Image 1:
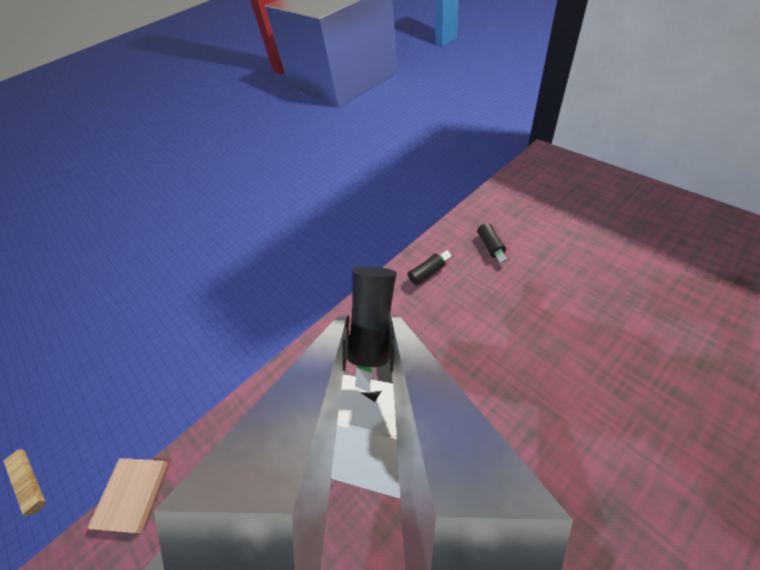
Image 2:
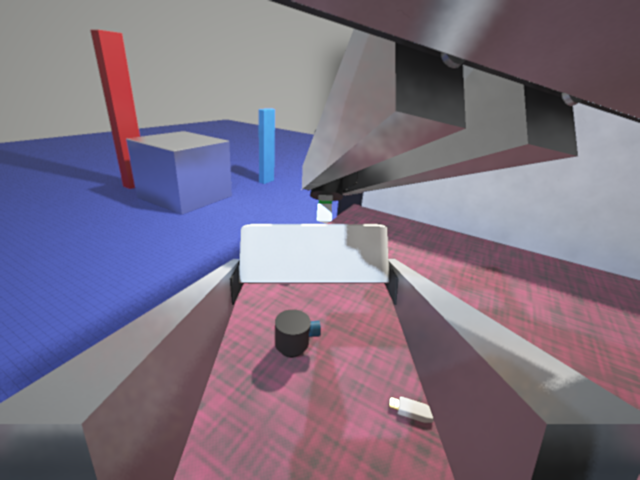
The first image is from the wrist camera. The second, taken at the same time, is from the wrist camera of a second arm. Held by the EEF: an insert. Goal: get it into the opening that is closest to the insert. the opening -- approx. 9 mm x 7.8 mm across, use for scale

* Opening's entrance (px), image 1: [372, 394]
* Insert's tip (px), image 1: [365, 387]
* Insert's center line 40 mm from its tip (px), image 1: [372, 295]
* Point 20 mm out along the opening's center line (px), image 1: [372, 351]
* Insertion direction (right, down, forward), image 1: [0.00, 0.97, 0.25]
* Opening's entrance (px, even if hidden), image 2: [328, 233]
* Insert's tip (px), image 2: [324, 221]
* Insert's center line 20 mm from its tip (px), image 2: [327, 185]
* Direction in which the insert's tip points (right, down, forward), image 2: [-0.07, 0.98, -0.21]
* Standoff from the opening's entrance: 5.3 mm
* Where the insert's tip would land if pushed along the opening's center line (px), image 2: [324, 232]
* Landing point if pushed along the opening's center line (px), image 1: [365, 399]
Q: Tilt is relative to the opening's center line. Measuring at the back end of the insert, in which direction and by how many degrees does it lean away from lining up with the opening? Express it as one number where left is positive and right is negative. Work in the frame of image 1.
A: -4°
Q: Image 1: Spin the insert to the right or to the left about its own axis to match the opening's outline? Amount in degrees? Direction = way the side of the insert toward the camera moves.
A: Unclear from this view: probably between 41 degrees left and 10 degrees left. I'd look again from closer, or from another side.
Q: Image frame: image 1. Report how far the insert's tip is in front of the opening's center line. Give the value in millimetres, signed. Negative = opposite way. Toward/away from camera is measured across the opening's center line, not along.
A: +3.3
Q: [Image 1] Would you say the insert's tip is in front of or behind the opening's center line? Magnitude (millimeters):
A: In front, 3.3 mm
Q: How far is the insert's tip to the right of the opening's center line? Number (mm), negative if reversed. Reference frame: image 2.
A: -1.6
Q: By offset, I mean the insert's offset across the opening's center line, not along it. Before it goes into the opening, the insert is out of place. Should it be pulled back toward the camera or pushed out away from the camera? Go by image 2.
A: Pushed out
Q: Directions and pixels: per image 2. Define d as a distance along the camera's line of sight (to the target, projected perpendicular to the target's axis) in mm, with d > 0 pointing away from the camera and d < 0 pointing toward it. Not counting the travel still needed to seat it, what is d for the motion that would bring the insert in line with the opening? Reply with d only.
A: 4.3
